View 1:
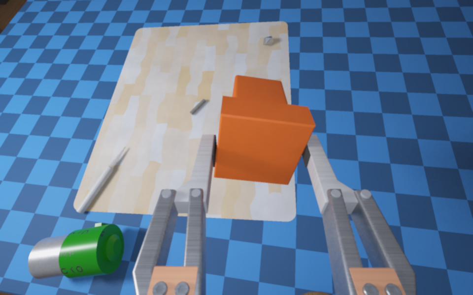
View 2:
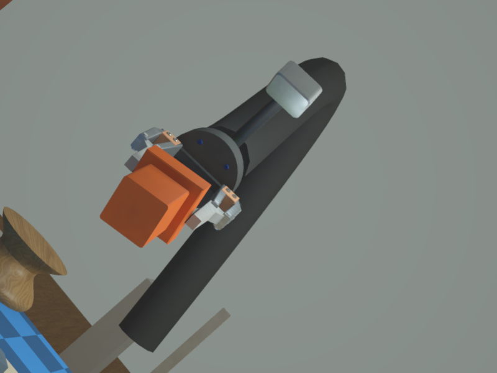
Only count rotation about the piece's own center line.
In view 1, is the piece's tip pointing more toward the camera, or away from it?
Away

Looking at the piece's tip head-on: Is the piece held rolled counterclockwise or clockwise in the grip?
Counterclockwise

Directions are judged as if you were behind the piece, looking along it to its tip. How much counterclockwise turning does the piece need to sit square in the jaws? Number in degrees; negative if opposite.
8
